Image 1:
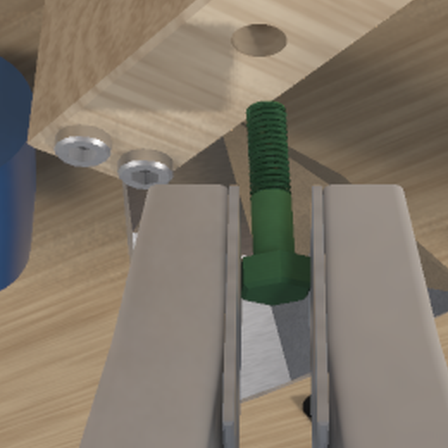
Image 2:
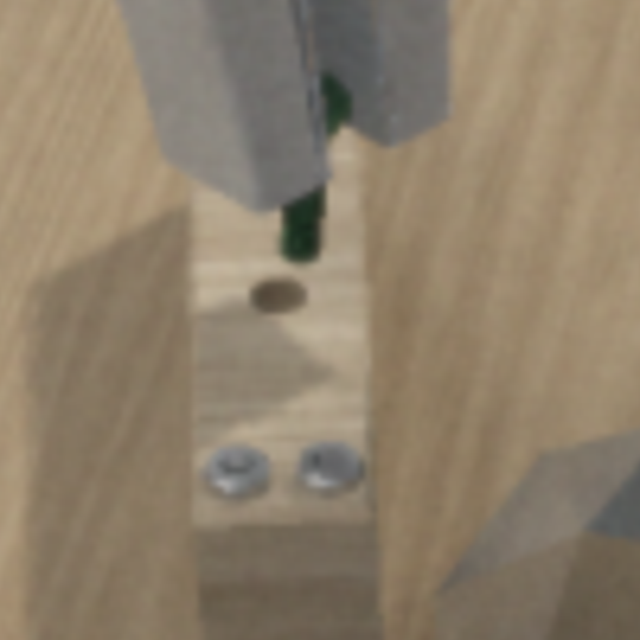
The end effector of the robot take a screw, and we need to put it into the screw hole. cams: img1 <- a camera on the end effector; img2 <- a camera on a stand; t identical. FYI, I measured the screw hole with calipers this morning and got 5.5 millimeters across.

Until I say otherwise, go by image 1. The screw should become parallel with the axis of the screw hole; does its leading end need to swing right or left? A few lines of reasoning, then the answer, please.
Leading end at [265, 109]
10 mm back along its center line: [271, 204]
If it were straight, that would be at [265, 199]
The difference has a component of 6.0 px right
At about 10.72 px/mm, that's 6.0 / 10.72 = 0.6 mm
Its rear end leans asin(0.6 / 10) = 3° that way, so its leading end points left
=> Right
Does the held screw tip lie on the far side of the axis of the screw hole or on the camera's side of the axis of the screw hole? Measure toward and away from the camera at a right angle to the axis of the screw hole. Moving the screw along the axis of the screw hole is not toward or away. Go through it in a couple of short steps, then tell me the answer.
Image 1: leading end at [265, 109], screw hole at [259, 40]
Image 2: leading end at [299, 252], screw hole at [278, 296]
Let g be the gap along the axis, d the offset away from image 1's camera, and s the offset to the right in image 1
s ≈ 0.7 mm
In image 1 it looks 6.6 mm out along the axis: 0.81 g + 0.59 d = 6.6
In image 2 it looks 3.9 mm out along the axis: 0.79 g - 0.49 d + 0.36 s = 3.9
Solving: g = 6.2 mm, d = 2.6 mm
=> Far side
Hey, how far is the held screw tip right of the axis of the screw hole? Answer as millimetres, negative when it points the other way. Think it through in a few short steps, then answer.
Leading end at [265, 109], screw hole at [259, 40]
Gap along the axis ≈ 6.2 mm
Pushed straight in, it lands at [266, 56]
Its miss has a component of 7.3 px right
Scale that way ≈ 10.09 px/mm
Offset = 7.3 / 10.09 = 0.7 mm
=> +0.7
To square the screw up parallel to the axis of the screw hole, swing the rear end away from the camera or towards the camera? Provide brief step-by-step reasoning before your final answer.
Leading end at [265, 109]
10 mm back along its center line: [271, 204]
If it were straight, that would be at [265, 199]
The difference has a component of 5.3 px away from the camera
At about 5.24 px/mm, that's 5.3 / 5.24 = 1.0 mm
Its rear end leans asin(1.0 / 10) = 6° that way, so its leading end points towards the camera
=> Towards
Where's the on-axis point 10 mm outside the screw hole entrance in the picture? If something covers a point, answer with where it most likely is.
[258, 126]
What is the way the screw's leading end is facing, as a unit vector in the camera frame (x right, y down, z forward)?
[-0.05, -0.87, 0.48]
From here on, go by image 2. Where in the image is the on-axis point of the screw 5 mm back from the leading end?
[303, 210]
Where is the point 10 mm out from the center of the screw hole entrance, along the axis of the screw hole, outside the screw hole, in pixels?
[273, 209]
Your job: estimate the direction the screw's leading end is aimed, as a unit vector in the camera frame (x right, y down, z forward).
[-0.04, 0.78, 0.63]
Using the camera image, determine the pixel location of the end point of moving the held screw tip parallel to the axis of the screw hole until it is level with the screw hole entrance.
[302, 306]
